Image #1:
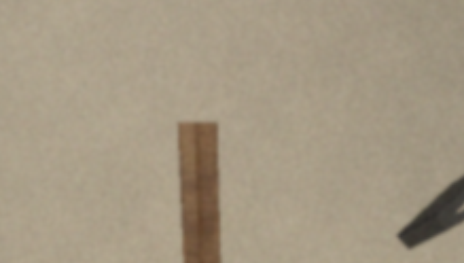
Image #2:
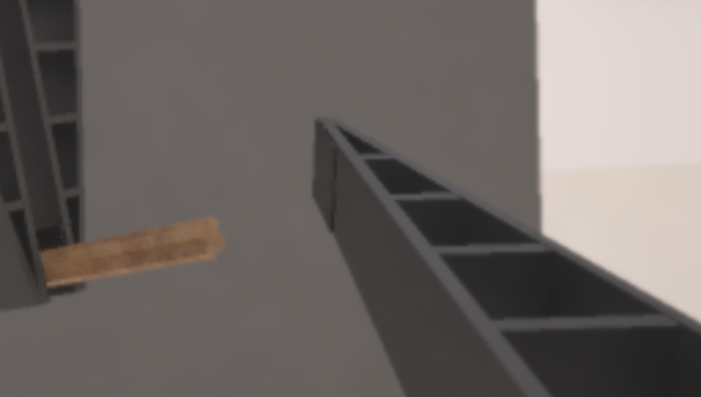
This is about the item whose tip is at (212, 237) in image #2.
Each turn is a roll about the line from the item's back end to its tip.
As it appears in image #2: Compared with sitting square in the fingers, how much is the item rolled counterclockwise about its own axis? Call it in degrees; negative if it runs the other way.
-30
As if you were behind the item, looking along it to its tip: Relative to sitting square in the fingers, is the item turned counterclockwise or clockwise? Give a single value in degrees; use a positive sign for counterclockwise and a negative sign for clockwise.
30
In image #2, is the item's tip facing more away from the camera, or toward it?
toward
